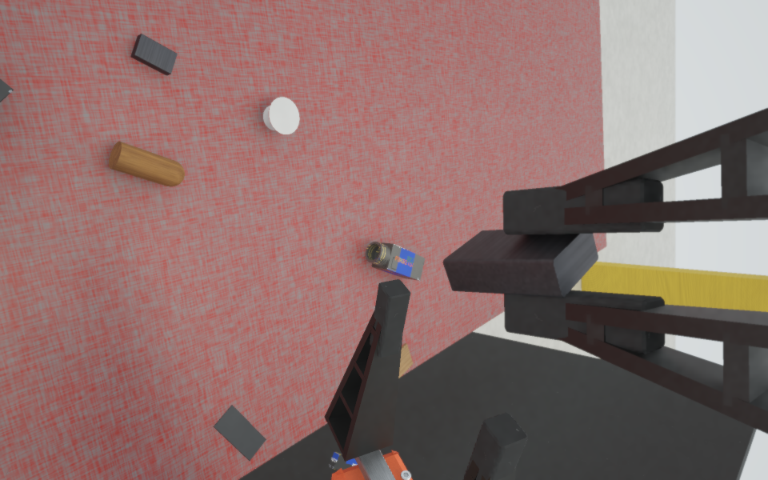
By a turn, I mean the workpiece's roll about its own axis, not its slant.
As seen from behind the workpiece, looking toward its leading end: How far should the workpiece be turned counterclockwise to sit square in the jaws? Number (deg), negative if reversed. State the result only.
-24

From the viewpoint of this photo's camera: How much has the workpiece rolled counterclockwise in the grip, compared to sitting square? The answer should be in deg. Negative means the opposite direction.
24

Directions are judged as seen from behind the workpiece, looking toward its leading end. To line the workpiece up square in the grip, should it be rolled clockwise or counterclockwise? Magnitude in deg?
clockwise, 24°

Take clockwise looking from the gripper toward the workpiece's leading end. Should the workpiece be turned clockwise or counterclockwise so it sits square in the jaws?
clockwise
